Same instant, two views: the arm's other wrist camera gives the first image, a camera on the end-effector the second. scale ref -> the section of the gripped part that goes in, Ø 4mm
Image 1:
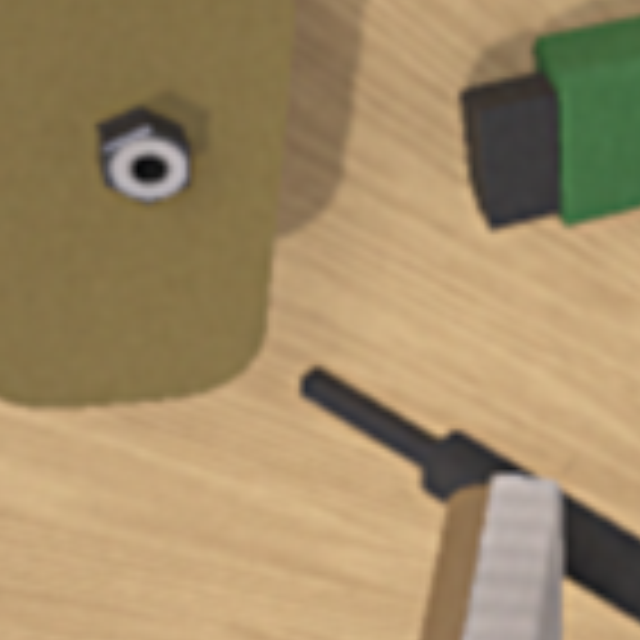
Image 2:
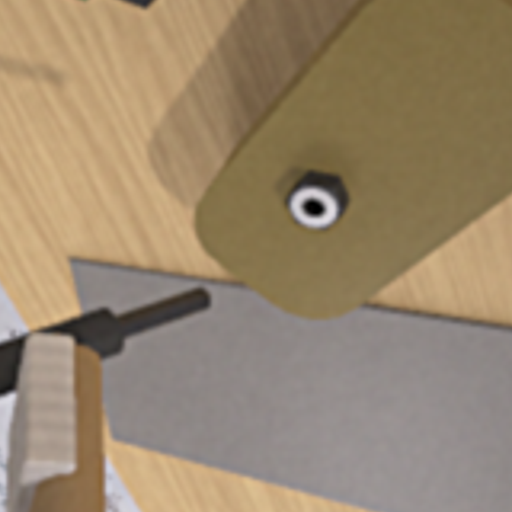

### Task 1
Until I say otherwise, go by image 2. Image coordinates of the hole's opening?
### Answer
(313, 207)
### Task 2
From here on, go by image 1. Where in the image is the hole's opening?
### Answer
(149, 169)
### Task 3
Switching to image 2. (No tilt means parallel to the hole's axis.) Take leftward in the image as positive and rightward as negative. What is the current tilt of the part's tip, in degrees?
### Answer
-32°
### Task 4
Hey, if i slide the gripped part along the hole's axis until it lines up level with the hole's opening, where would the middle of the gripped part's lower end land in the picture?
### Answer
(277, 176)
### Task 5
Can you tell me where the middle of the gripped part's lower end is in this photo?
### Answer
(205, 297)
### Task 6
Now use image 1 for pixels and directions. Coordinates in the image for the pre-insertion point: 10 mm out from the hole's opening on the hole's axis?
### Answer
(168, 225)
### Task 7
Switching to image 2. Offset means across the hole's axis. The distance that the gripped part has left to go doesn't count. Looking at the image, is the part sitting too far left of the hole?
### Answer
Yes
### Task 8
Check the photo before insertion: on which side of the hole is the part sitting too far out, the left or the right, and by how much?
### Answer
The left, 8.3 mm
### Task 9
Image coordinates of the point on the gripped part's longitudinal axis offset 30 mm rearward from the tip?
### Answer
(40, 355)
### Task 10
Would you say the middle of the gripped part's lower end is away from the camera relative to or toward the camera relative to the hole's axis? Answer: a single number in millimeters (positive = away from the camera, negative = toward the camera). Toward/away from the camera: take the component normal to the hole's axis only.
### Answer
-2.7
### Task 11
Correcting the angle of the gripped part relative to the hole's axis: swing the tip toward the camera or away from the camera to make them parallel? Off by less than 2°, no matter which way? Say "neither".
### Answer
neither
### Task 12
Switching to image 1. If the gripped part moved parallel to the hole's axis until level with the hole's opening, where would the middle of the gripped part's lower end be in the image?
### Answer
(227, 174)
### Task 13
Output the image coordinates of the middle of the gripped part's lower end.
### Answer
(308, 379)
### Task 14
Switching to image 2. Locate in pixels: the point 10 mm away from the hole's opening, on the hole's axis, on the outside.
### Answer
(296, 240)
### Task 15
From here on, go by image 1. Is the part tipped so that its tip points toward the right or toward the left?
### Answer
Its tip points toward the left.
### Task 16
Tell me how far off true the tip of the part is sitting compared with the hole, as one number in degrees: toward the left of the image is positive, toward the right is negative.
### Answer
32°
